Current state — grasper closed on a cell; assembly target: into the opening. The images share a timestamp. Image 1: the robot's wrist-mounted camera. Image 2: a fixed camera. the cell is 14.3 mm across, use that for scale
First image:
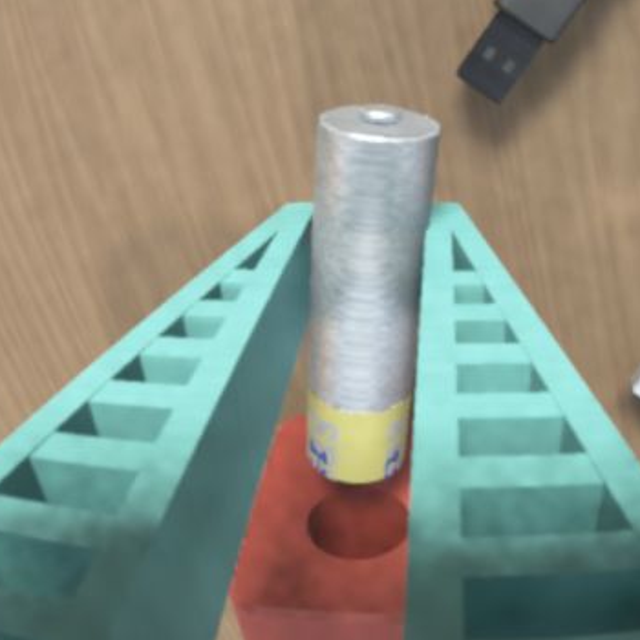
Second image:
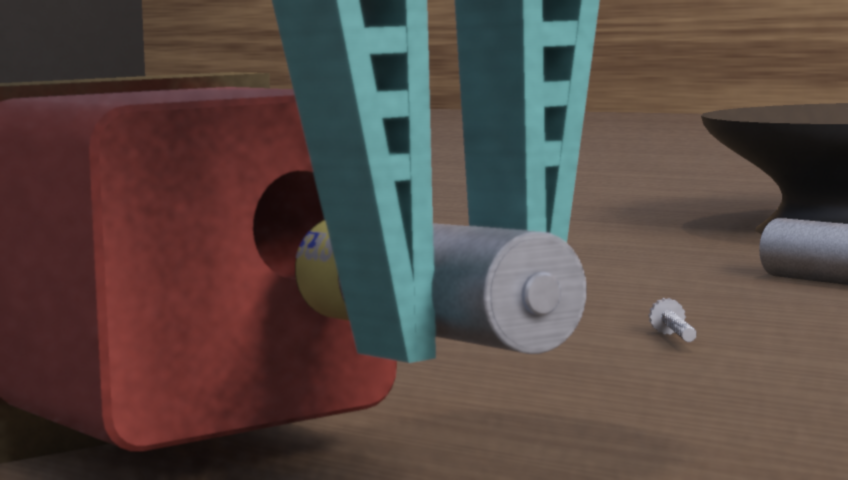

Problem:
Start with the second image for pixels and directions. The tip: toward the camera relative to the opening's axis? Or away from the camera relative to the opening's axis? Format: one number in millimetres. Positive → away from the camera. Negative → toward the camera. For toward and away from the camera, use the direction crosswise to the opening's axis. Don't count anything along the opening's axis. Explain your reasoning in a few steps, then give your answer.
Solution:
The second image: tip at (339, 267), opening at (299, 224)
The first image: tip at (355, 452), opening at (358, 522)
Let g be the gap along the axis, d the offset away from the second image's camera, and s the offset downward in the second image
s ≈ 5.1 mm
In the second image it looks 6.4 mm out along the axis: 0.55 g + 0.84 d - 0.02 s = 6.4
In the first image it looks 0.5 mm across the axis (right is positive): -0.92 d + 0.38 s = 0.5
Solving: g = 9.4 mm, d = 1.6 mm
So: 1.6

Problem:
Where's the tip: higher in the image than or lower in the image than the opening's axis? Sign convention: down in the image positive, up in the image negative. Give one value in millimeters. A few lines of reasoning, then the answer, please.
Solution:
Tip at (339, 267), opening at (299, 224)
Gap along the axis ≈ 9.4 mm
Pushed straight in, it lands at (303, 260)
Its miss has a component of 35.1 px down in the image
Scale that way ≈ 6.93 px/mm
Offset = 35.1 / 6.93 = 5.1 mm
So: 5.1

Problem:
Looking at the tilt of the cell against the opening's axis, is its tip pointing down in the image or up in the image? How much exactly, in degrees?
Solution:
Down, 1°

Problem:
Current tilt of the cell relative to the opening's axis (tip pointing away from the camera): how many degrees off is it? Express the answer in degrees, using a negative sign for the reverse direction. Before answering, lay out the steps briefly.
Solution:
If it were straight, the cell would be seen about 35° from end-on
It's seen about 28° from end-on
Its back end leans 35 - 28 = 7° toward the camera, so its tip points away from the camera
So: 7
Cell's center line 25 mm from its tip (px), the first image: (364, 308)
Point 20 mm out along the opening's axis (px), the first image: (349, 415)
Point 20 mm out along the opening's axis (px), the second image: (379, 236)
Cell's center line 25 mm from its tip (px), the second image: (429, 279)
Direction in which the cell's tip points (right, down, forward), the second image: [-0.50, -0.05, 0.86]
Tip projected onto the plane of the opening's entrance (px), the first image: (359, 498)

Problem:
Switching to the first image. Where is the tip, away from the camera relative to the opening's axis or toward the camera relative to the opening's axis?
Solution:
Away

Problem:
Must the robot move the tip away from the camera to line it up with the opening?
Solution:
No

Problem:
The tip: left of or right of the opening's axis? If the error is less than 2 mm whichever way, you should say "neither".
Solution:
neither
